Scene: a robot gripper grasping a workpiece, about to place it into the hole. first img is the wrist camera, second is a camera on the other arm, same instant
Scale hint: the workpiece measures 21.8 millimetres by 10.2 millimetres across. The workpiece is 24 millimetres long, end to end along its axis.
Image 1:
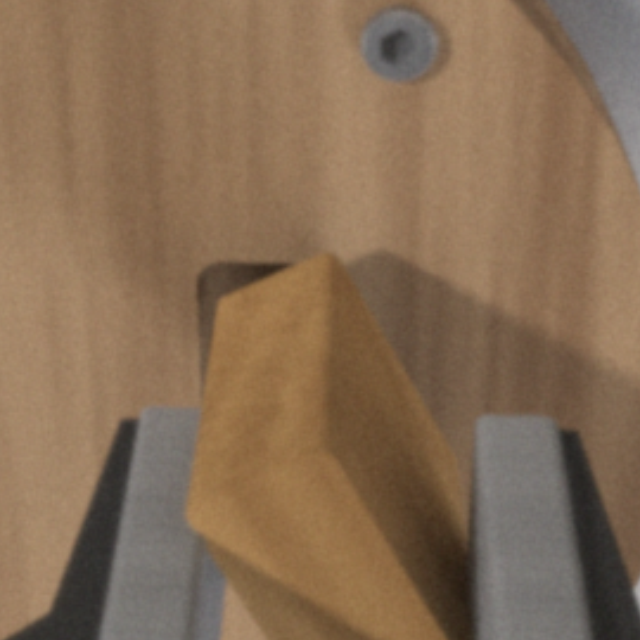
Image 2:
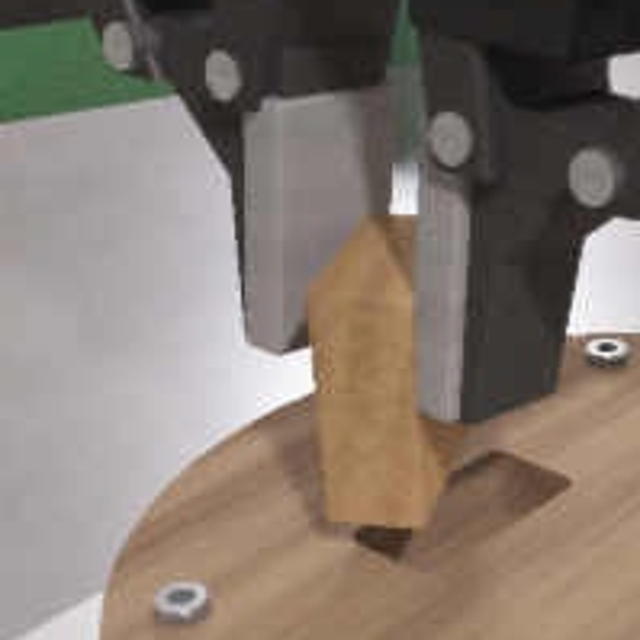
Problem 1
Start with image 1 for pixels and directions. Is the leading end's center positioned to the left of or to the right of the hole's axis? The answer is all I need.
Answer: right

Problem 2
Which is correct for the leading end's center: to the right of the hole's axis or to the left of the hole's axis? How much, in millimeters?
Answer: 5.0 mm right

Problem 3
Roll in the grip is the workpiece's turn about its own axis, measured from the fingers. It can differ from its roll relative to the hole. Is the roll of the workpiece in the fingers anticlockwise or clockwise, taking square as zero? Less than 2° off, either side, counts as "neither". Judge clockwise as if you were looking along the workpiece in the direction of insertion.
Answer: anticlockwise

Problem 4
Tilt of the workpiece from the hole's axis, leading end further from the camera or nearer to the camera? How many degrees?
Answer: 0°

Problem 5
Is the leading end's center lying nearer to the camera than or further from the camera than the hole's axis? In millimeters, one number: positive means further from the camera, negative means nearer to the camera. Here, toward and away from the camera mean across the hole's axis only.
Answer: -4.1

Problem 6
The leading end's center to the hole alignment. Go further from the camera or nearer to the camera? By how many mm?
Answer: 4.1 mm further

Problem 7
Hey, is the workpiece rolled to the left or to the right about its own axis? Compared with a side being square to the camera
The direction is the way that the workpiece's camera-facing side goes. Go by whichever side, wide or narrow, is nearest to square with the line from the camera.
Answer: left

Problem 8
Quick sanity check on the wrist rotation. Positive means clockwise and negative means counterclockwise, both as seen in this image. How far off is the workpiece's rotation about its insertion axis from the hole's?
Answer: -28°

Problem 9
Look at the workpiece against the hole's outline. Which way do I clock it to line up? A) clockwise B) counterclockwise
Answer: A

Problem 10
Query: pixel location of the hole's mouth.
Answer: x=275, y=392

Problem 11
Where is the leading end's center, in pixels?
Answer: x=339, y=386

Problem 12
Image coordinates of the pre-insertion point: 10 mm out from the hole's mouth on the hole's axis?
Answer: x=269, y=469

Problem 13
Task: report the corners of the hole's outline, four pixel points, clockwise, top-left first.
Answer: x=195, y=261, x=352, y=264, x=349, y=514, x=204, y=510

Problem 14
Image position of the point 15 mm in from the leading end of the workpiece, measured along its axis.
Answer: x=338, y=513

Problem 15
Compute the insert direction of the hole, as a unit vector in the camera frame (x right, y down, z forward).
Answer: [0.06, -0.38, 0.92]

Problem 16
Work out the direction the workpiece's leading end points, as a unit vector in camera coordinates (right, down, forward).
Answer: [0.06, -0.38, 0.92]

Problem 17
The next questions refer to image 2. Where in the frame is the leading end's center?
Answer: x=401, y=470

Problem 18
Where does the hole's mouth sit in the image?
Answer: x=465, y=508

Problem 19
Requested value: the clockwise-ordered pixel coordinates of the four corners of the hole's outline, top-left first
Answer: x=345, y=537, x=493, y=447, x=578, y=481, x=433, y=578

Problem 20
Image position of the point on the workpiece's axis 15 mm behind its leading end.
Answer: x=393, y=341

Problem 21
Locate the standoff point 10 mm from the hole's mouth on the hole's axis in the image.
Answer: x=462, y=427

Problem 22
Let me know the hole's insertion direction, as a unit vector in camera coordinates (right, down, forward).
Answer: [-0.01, 0.85, 0.52]

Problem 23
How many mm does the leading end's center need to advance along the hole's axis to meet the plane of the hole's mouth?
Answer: 4.7 mm

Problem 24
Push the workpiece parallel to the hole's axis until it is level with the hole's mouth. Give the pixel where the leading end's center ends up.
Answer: x=404, y=508

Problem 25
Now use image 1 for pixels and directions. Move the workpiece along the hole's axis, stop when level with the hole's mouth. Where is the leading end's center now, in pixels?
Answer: x=340, y=352
